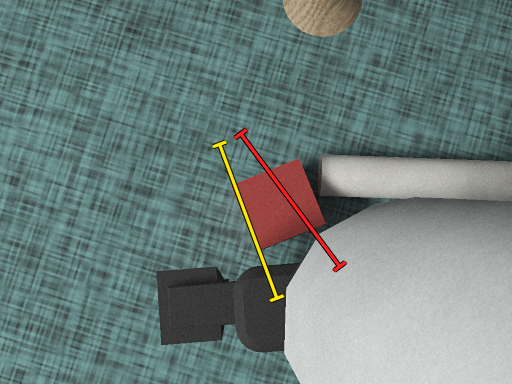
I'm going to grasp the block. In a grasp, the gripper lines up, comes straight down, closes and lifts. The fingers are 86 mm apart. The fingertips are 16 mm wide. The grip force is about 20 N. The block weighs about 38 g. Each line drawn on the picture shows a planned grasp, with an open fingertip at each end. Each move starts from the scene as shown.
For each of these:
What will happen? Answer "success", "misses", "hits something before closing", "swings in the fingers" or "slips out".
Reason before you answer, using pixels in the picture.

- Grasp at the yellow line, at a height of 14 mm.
Open fingertips: (219, 144) and (276, 298)
Way in: clear.
The fingers overlap it by 19 mm from their tips.
Width at the pads: 34 mm
Once gripped, the pads press on it head-on.
Weight: about 38 g
Center of mass: (277, 206), 16 mm horizontally from the middle of where it's gripped
The pads can hold that.
Answer: success

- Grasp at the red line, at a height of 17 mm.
Open fingertips: (240, 133) and (339, 266)
Way in: clear.
The fingers overlap it by 15 mm from their tips.
Width at the pads: 39 mm
Once gripped, the pads press on it about 5° from head-on.
Weight: about 38 g
Center of mass: (277, 206), 8 mm horizontally from the middle of where it's gripped
The pads can hold that.
Answer: success
